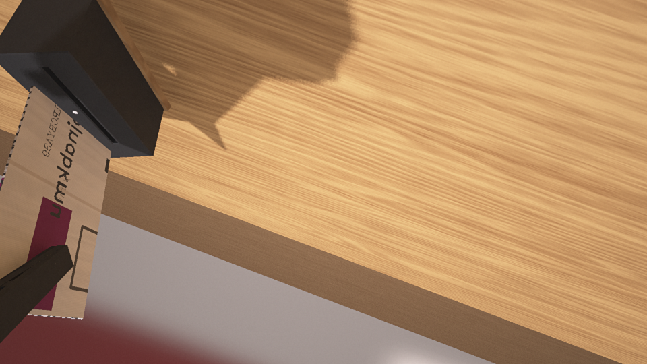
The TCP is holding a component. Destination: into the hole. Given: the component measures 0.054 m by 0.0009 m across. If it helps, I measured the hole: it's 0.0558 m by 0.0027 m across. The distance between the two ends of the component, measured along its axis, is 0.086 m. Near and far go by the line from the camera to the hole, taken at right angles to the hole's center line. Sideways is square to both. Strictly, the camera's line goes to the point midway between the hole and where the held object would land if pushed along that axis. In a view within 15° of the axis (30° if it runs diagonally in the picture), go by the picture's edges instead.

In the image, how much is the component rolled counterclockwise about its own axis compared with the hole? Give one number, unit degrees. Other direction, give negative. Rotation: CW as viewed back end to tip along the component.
1

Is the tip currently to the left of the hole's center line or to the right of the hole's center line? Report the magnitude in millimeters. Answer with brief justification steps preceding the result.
Tip at (77,123), hole at (84,111)
Gap along the axis ≈ 9.1 mm
Pushed straight in, it lands at (83,108)
Its miss has a component of 2.7 px left
Scale that way ≈ 2.49 px/mm
Offset = 2.7 / 2.49 = 1.1 mm
Answer: 1.1 mm left

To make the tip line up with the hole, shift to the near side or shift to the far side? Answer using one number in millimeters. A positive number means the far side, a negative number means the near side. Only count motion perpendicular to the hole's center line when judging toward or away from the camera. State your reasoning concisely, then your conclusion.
Tip at (77,123), hole at (84,111)
Gap along the axis ≈ 9.1 mm
Pushed straight in, it lands at (83,108)
Its miss has a component of 1.8 px to the near side
Scale that way ≈ 1.14 px/mm
Offset = 1.8 / 1.14 = 1.6 mm
Answer: 1.6

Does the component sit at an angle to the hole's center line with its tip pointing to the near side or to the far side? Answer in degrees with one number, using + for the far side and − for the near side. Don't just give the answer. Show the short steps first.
If it were straight, the component would be seen about 58° from end-on
It's seen about 58° from end-on
Its back end leans 58 - 58 = 0°
Answer: 0

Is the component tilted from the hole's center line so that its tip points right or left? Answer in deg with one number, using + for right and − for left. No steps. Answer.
-5

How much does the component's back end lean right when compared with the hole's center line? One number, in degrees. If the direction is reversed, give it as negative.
5
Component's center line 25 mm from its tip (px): (66,169)
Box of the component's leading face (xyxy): [34, 87, 109, 150]
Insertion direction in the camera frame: [-0.05, -0.87, 0.49]
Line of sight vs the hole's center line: 56°
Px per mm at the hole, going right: 2.5
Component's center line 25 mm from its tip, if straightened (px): (60,167)
